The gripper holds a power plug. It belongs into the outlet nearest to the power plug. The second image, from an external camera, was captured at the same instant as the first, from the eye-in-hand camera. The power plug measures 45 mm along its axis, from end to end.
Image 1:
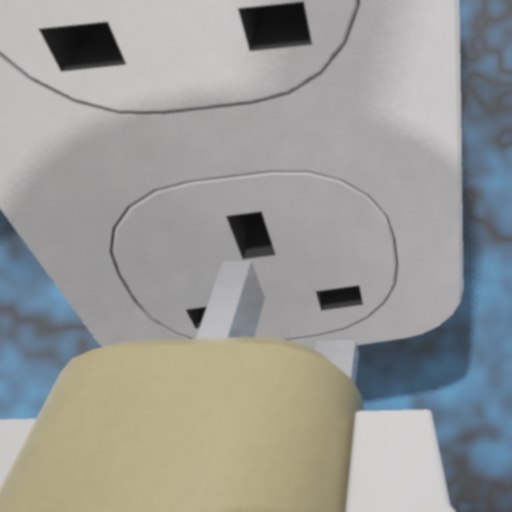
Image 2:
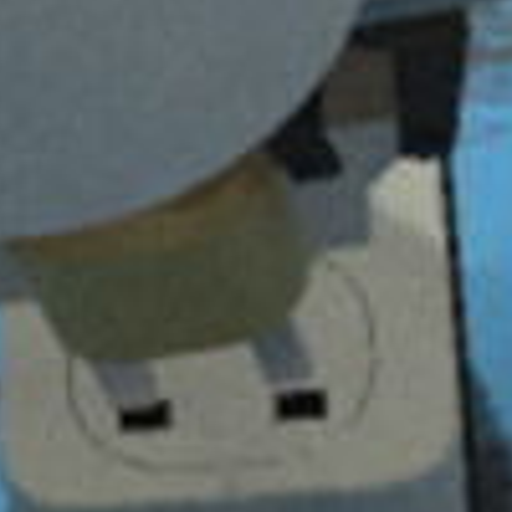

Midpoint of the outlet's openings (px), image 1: [263, 269]
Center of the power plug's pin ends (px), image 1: [258, 310]
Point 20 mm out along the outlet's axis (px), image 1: [255, 372]
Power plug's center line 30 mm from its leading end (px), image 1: [204, 508]
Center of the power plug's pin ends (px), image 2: [211, 330]
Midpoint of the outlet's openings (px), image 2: [220, 355]
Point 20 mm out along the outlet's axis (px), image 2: [206, 271]
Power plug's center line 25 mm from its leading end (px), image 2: [165, 225]
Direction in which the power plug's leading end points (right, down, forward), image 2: [0.19, 0.55, 0.81]
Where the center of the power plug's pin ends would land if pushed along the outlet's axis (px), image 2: [216, 361]
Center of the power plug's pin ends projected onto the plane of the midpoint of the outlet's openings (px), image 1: [261, 274]
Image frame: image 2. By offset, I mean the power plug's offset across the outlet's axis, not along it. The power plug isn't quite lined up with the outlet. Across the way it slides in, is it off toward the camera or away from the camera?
toward
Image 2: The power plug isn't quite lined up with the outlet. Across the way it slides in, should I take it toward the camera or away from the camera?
away
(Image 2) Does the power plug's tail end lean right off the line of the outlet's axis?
No
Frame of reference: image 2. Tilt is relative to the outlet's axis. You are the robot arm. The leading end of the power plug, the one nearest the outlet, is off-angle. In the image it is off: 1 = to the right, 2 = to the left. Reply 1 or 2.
1
